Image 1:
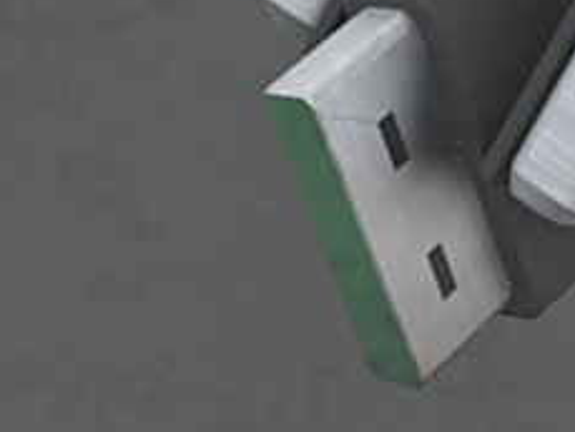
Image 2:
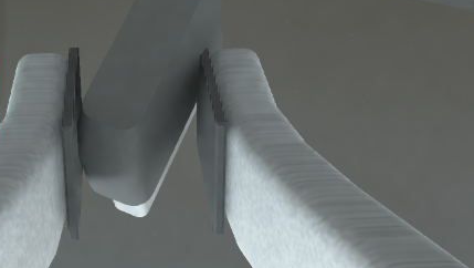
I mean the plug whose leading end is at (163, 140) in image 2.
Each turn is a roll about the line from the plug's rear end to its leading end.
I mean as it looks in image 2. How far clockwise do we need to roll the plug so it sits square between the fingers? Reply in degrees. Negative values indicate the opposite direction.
-27

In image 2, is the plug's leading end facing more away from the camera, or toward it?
away
